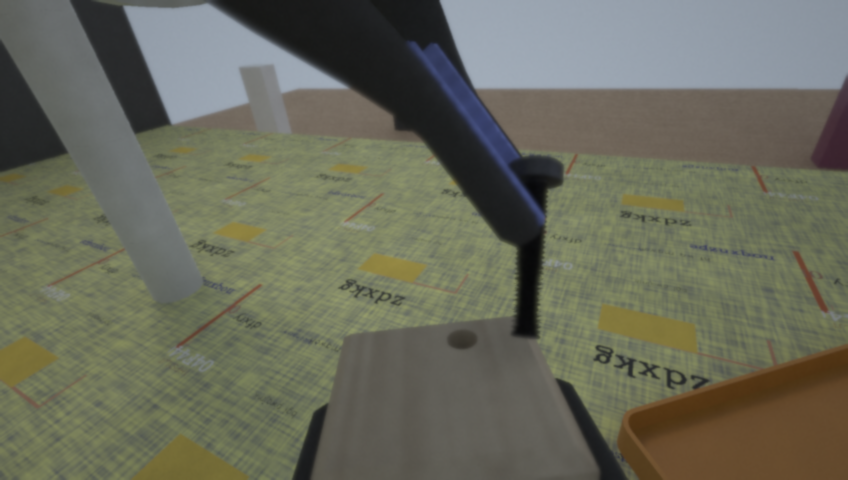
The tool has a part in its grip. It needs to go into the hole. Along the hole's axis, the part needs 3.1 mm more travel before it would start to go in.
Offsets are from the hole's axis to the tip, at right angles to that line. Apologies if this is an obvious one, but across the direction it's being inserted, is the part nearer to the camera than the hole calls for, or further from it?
nearer
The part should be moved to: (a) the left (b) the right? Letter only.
a
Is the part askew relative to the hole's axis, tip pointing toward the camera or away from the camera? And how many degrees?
toward, 33°
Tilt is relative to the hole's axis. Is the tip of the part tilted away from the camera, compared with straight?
No
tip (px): x=525, y=337
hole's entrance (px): x=462, y=339
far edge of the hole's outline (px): x=462, y=329
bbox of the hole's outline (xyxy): [446, 329, 477, 349]
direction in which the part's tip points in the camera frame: [-0.09, 0.99, -0.13]
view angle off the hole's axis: 52°
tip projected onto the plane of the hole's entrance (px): x=525, y=355
